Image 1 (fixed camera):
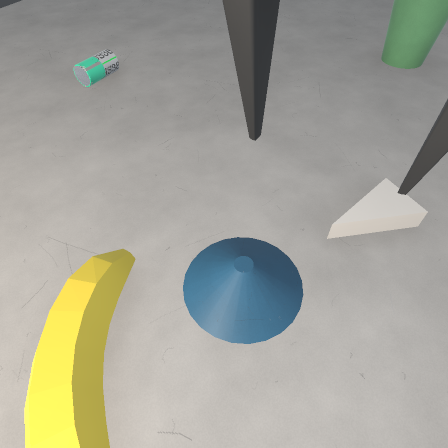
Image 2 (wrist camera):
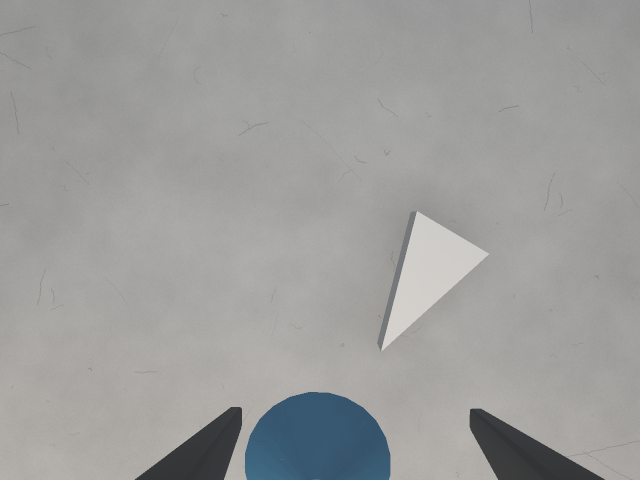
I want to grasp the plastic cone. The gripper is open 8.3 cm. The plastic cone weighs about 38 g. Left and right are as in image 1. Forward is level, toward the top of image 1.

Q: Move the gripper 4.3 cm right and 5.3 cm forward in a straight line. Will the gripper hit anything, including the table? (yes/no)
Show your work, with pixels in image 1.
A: Path of the gripper's tip: (322, 161) to (371, 110)
Height above the table: 6.9 cm to 6.9 cm
Nothing is in the way.
Answer: no
